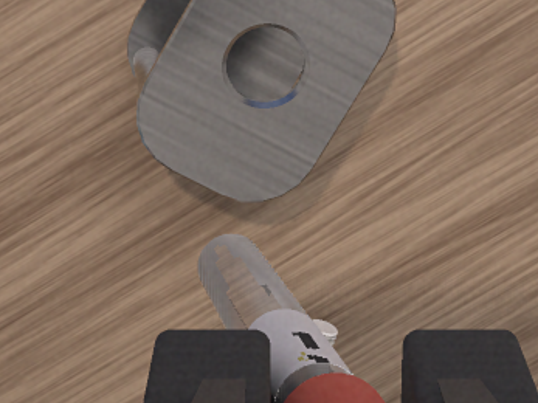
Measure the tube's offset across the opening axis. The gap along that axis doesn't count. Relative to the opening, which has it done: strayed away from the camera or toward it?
away
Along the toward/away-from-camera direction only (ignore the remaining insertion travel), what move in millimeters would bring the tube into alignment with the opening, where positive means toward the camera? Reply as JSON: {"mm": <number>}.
{"mm": 6}
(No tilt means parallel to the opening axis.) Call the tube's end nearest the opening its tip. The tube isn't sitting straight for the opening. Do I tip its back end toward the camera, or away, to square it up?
Away
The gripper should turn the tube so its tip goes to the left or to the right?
So the tip goes to the right.
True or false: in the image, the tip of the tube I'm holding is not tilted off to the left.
False
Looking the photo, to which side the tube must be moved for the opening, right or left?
Right
